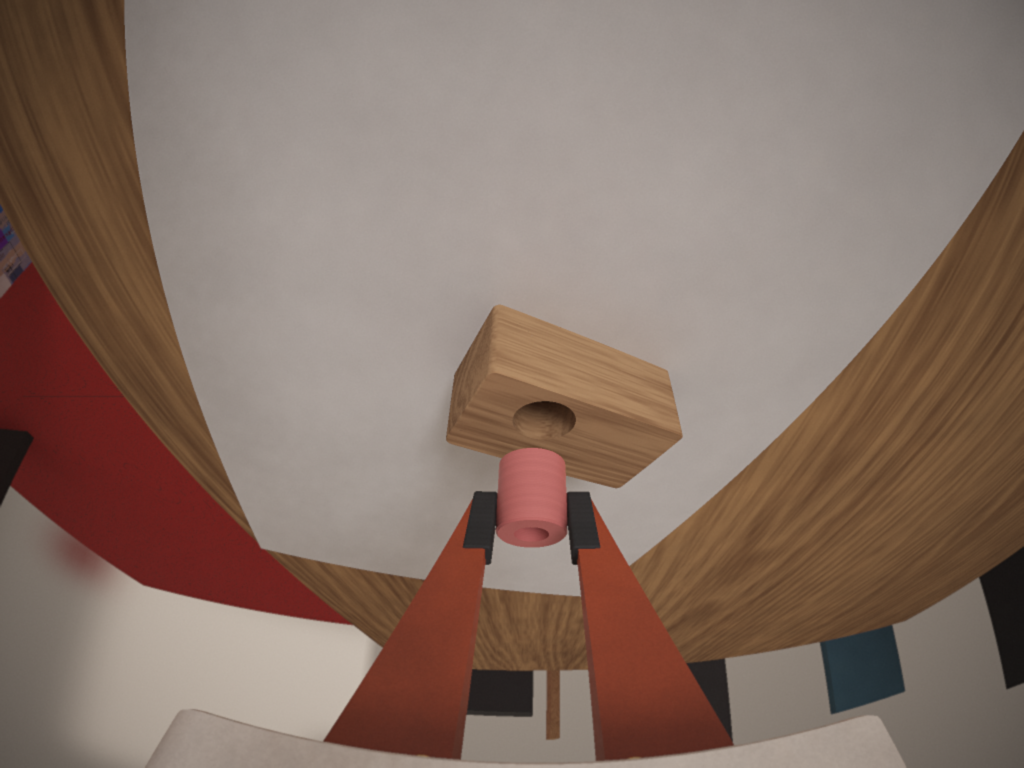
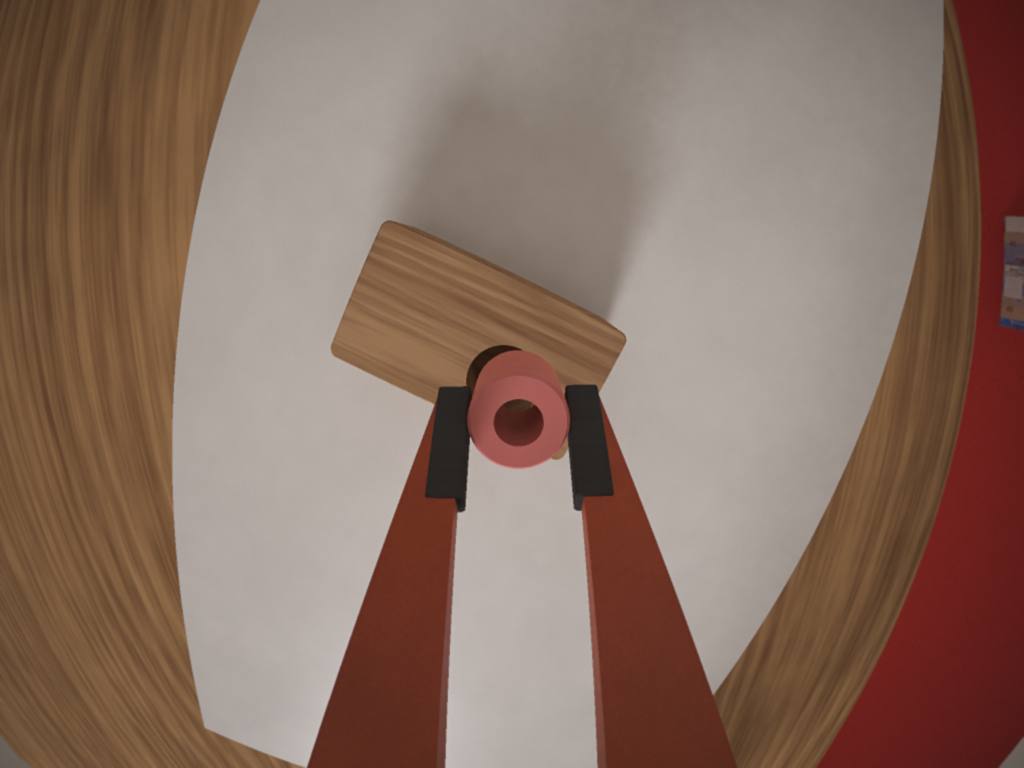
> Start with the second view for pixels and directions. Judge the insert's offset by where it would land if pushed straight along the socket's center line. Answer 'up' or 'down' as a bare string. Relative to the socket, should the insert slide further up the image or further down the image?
down
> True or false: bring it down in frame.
True
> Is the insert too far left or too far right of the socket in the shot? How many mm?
Right, 4.6 mm
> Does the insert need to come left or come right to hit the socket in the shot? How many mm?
Left, 4.6 mm
